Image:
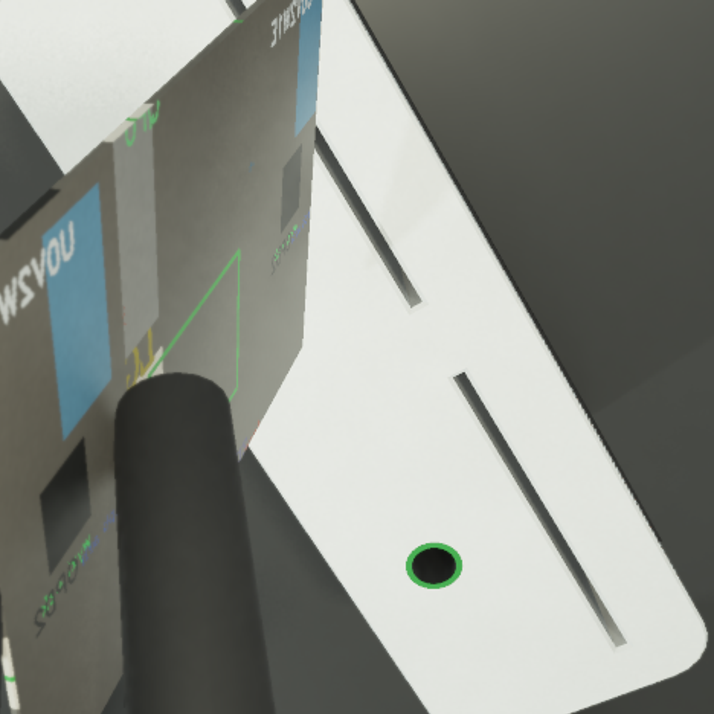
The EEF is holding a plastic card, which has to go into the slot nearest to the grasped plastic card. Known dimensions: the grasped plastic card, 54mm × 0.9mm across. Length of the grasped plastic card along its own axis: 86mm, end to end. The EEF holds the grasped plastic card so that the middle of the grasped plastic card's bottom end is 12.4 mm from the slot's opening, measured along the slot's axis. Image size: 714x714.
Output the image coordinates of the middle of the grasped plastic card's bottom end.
(310, 167)
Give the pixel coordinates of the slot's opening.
(320, 145)
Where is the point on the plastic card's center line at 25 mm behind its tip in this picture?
(250, 252)
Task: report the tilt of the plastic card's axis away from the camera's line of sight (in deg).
27
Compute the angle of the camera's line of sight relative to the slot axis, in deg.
10
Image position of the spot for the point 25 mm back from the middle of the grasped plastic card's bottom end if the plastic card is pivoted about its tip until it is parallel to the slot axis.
(308, 212)
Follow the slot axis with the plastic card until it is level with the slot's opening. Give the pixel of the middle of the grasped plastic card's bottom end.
(310, 150)
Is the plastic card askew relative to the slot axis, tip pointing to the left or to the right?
Right
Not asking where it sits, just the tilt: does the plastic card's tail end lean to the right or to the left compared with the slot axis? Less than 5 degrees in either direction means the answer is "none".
Left
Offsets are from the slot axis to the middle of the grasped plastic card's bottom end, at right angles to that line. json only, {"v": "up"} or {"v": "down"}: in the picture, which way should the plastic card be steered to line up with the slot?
{"v": "up"}
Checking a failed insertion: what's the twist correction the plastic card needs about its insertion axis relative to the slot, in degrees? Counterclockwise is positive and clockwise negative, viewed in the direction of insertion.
35°
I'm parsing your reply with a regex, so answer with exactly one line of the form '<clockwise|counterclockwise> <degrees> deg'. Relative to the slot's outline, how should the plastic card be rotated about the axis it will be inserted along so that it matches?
counterclockwise 35 deg
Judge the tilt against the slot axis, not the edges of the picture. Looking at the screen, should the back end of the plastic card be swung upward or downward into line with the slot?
upward
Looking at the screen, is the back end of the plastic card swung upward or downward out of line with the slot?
downward
